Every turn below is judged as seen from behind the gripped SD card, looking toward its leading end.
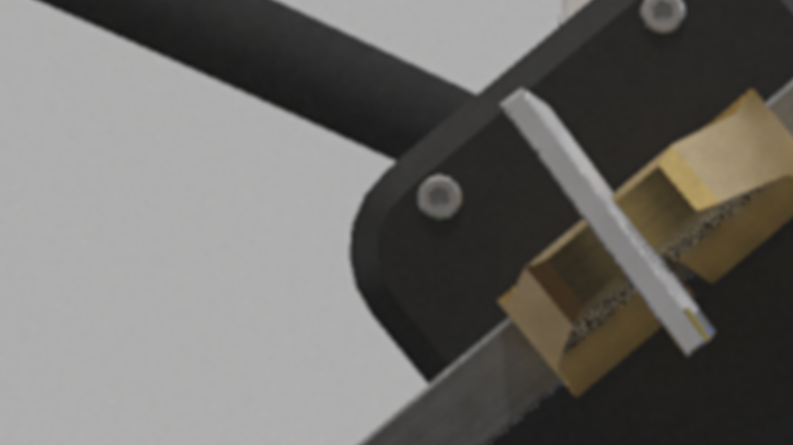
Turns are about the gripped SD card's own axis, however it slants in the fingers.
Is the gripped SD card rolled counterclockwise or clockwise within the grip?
Counterclockwise
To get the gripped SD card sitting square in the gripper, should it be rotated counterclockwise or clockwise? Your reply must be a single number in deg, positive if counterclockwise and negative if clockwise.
-3.1
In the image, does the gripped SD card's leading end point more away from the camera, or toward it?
Toward
